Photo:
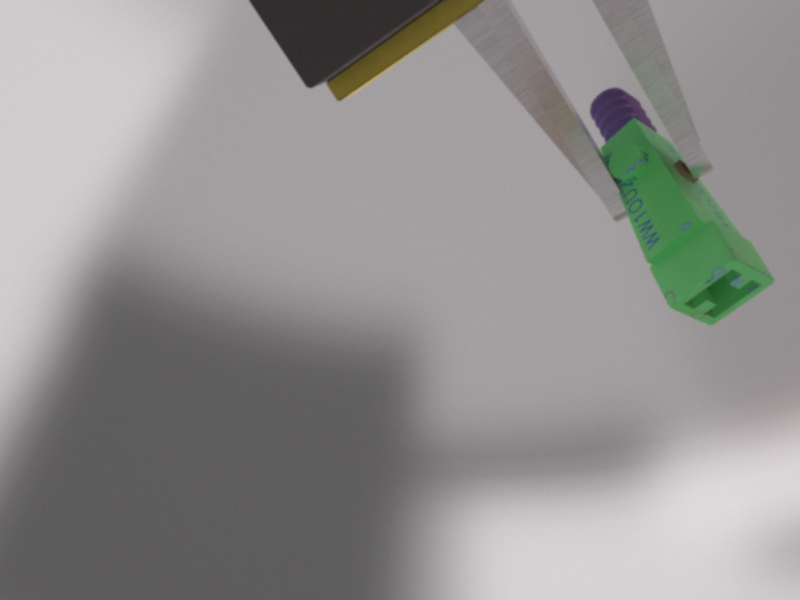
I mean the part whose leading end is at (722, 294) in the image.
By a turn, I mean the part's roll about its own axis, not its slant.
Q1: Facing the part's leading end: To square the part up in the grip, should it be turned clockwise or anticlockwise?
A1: Clockwise
